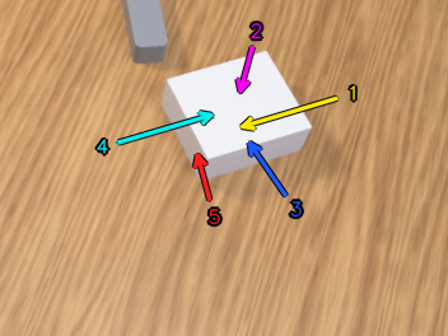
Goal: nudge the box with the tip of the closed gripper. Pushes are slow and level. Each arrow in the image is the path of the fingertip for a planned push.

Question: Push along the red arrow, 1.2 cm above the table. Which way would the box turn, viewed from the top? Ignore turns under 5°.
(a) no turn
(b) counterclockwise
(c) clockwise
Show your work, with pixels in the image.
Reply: The push goes from (209, 199) to (197, 155).
In the image, it goes mostly up.
The center of mass is at (233, 115).
The push's line passes left of the center of mass.
Pushing up, left of the center of mass, turns it clockwise.
Answer: c
